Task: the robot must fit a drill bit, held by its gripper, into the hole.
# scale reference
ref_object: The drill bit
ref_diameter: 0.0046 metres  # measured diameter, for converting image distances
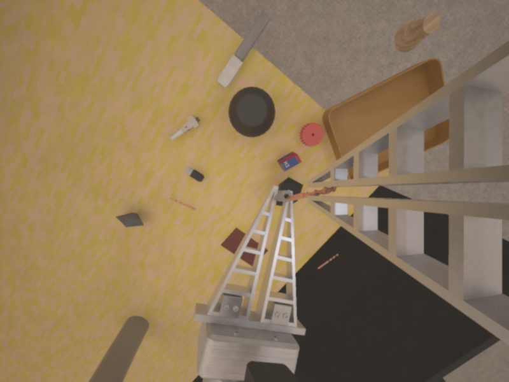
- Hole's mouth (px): [286, 196]
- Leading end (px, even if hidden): [288, 198]
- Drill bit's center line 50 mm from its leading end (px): [317, 192]
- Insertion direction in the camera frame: [-0.22, 0.00, 0.97]
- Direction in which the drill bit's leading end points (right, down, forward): [-0.20, 0.13, 0.97]
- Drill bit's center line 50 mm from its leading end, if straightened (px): [318, 202]
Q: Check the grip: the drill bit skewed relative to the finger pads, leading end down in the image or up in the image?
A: Down
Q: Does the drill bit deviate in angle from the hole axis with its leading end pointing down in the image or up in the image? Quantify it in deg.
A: Down, 7°
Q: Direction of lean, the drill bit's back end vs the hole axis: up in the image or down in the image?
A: Up
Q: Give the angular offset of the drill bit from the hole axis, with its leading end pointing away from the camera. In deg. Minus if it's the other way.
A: 2
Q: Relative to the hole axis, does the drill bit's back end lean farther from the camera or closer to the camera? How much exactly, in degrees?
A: Closer, 2°
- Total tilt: 7°
